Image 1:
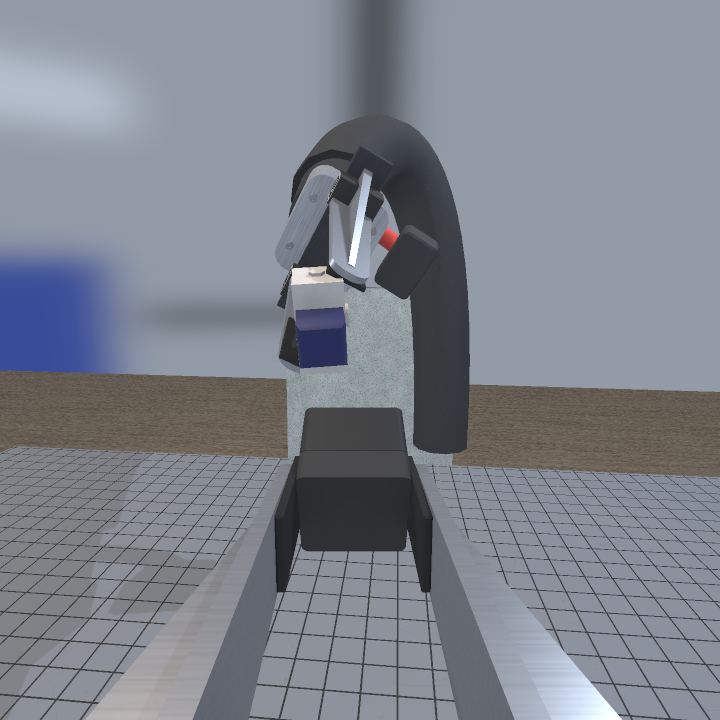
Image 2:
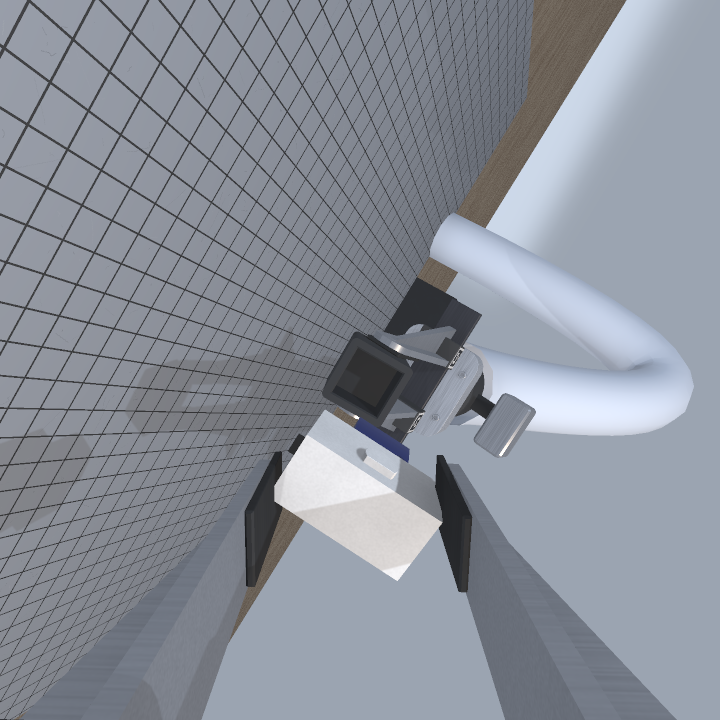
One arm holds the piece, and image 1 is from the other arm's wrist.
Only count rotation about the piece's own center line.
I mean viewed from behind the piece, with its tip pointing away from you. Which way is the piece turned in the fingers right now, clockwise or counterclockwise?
clockwise
